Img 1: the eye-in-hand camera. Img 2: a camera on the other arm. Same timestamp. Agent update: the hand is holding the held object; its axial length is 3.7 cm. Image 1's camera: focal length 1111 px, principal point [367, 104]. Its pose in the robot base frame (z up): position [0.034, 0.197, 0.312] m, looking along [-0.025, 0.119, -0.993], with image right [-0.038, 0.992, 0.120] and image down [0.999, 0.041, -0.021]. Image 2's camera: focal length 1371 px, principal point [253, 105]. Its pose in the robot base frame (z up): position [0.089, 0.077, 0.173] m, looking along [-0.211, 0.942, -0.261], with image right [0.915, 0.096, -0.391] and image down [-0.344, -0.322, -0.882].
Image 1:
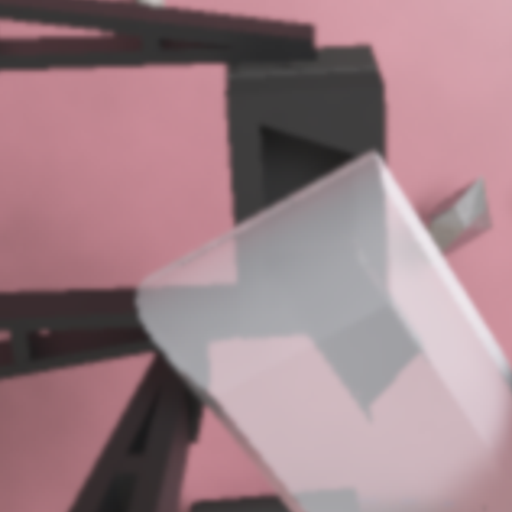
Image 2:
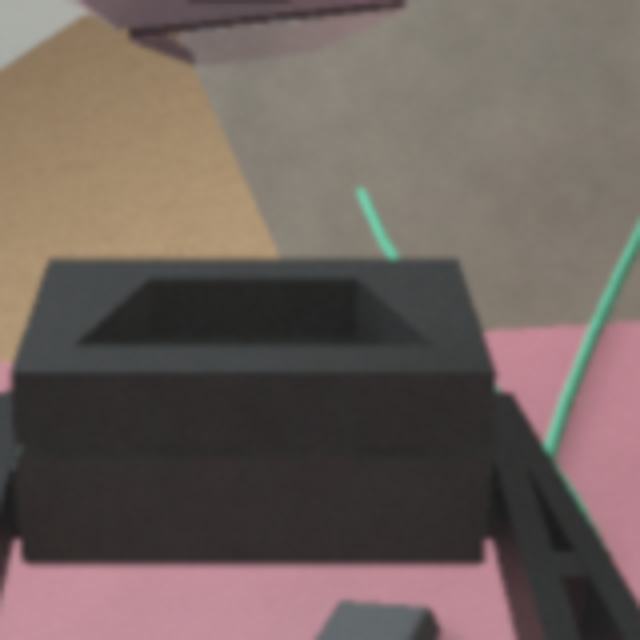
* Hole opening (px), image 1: [310, 218]
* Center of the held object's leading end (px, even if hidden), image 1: [350, 294]
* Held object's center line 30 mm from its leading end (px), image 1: [374, 422]
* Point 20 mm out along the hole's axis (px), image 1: [318, 276]
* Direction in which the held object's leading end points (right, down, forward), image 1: [-0.12, -0.39, 0.91]
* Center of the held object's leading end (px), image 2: [244, 53]
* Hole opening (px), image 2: [253, 310]
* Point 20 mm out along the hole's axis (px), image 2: [253, 137]
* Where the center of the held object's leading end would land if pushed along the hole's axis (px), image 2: [244, 292]
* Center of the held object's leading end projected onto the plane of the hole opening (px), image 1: [335, 211]
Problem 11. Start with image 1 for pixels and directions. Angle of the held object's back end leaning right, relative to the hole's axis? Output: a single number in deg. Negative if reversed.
0.2
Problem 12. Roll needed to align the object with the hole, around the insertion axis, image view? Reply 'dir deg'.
cw 28.4
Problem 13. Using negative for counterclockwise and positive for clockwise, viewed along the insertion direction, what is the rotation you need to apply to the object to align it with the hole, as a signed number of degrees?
+28.4°
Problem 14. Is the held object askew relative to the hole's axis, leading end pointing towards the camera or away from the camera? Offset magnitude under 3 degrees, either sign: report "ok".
ok
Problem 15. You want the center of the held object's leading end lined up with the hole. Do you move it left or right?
Left
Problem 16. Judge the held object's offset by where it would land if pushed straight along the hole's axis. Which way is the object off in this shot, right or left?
It's off to the right.
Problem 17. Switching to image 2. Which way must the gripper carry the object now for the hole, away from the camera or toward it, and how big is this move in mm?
Toward the camera, 4.4 mm.
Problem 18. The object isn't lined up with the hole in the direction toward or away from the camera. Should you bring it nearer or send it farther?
Nearer
